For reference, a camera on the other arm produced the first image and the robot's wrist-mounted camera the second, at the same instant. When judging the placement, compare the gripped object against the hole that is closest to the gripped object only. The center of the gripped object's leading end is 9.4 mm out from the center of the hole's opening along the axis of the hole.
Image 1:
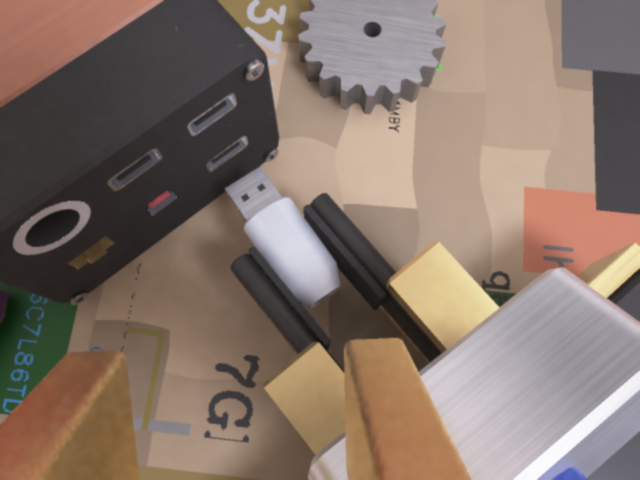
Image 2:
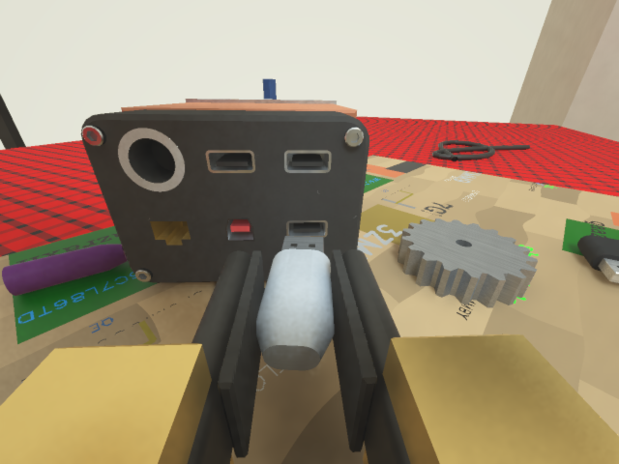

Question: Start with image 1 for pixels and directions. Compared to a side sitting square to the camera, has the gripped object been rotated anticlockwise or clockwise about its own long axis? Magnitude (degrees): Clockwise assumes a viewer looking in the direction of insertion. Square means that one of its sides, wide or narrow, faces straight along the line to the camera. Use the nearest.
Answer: Clockwise, 6.1°

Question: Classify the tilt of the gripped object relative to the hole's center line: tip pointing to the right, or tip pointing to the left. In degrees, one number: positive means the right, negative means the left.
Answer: 4.8

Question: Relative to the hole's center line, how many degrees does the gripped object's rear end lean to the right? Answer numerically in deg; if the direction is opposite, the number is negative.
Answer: -4.8

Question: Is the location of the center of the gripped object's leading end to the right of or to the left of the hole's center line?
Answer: Left

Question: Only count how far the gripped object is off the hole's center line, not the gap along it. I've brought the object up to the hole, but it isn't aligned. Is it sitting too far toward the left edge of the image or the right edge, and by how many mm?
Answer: The left edge, 1 mm
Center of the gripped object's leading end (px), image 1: (243, 179)
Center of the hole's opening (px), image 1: (227, 153)
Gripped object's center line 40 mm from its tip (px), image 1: (323, 294)
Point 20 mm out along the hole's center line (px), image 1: (270, 204)
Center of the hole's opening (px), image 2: (307, 229)
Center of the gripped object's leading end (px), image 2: (304, 242)
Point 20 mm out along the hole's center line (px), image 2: (310, 261)
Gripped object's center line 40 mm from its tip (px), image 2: (291, 354)
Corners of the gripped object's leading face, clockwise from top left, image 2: (284, 235), (323, 236), (322, 248), (285, 247)
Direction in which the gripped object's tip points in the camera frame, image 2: [0.04, -0.47, 0.88]
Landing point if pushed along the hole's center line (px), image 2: (303, 228)
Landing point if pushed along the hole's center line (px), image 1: (223, 156)
